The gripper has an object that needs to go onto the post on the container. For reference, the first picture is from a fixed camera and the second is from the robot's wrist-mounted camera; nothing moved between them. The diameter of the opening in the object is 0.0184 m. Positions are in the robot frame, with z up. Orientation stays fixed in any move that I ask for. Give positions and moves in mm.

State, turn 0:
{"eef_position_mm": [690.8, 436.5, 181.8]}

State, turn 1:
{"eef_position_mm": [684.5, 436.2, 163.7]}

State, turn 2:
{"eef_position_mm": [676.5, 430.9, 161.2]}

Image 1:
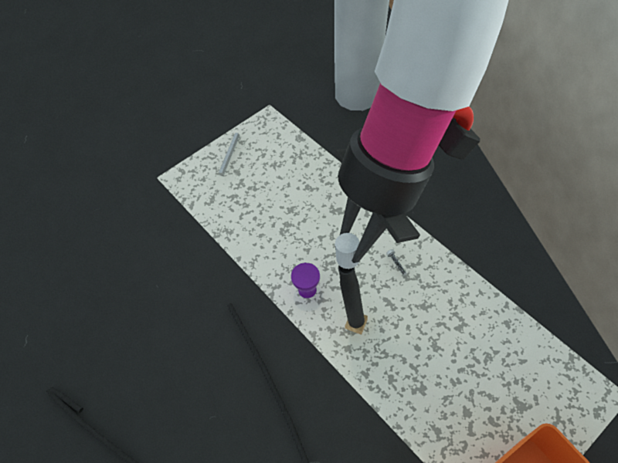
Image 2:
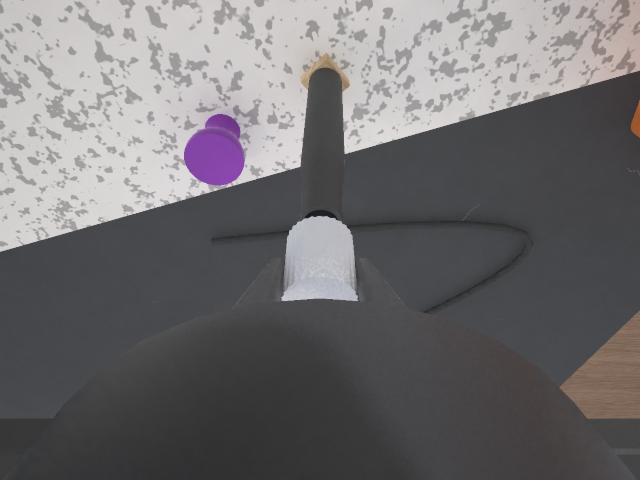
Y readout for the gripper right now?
430.9
